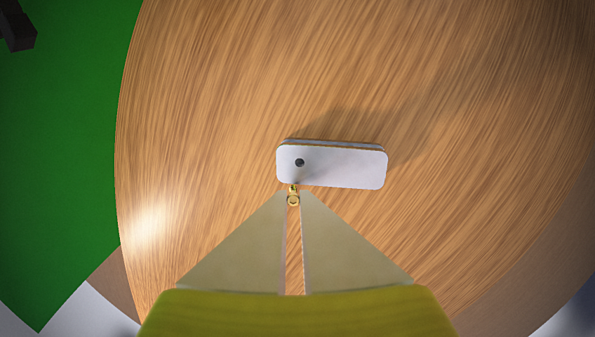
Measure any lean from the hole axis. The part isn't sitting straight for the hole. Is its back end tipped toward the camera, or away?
Toward

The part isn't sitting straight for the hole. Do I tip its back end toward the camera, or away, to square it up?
Away

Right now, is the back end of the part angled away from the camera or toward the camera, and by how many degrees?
Toward the camera, 10 degrees

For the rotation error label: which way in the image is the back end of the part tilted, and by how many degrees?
Right, 8°

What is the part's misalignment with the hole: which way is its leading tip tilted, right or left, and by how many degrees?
Left, 8 degrees

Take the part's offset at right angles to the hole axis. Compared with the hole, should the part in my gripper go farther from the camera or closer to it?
It should go closer to the camera.

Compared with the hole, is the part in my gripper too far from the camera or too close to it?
It's too far from the camera.
